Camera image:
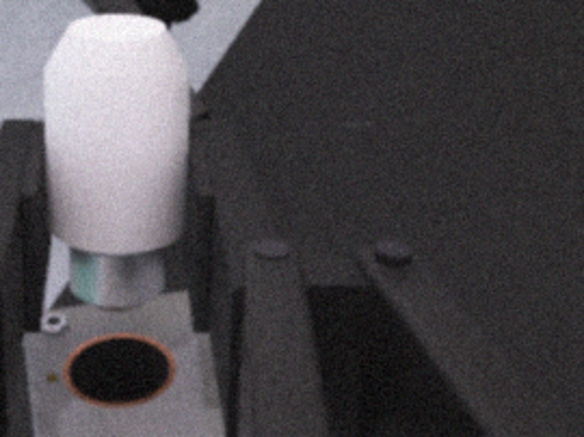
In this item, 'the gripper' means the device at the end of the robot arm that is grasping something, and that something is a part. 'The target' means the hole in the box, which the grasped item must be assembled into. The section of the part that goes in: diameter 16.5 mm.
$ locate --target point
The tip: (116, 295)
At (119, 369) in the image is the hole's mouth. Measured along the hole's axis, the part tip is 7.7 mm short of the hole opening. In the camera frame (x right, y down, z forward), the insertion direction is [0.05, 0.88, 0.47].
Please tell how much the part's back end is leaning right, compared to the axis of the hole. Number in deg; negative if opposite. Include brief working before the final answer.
Tip at (116, 295)
30 mm back along its center line: (116, 134)
If it were straight, that would be at (107, 143)
The difference has a component of 10.2 px right
At about 6.14 px/mm, that's 10.2 / 6.14 = 1.7 mm
Its back end leans asin(1.7 / 30) = 3° that way, so its tip points left
=> 3
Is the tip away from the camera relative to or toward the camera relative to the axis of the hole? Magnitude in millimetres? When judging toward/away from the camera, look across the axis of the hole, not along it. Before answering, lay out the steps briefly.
Tip at (116, 295), hole at (119, 369)
Gap along the axis ≈ 7.7 mm
Pushed straight in, it lands at (119, 330)
Its miss has a component of 38.5 px away from the camera
Scale that way ≈ 3.68 px/mm
Offset = 38.5 / 3.68 = 10.5 mm
=> 10.5 mm away
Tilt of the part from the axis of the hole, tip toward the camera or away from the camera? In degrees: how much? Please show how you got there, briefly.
Tip at (116, 295)
30 mm back along its center line: (116, 134)
If it were straight, that would be at (107, 143)
The difference has a component of 9.9 px away from the camera
At about 2.87 px/mm, that's 9.9 / 2.87 = 3.4 mm
Its back end leans asin(3.4 / 30) = 7° that way, so its tip points toward the camera
=> 7 degrees toward
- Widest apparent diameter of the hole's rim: 102 px
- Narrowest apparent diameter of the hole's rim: 66 px
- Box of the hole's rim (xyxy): [68, 337, 170, 403]
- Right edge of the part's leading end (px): (149, 294)
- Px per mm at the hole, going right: 5.9
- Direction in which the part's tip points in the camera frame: [0.00, 0.93, 0.36]
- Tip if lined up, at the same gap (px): (116, 332)
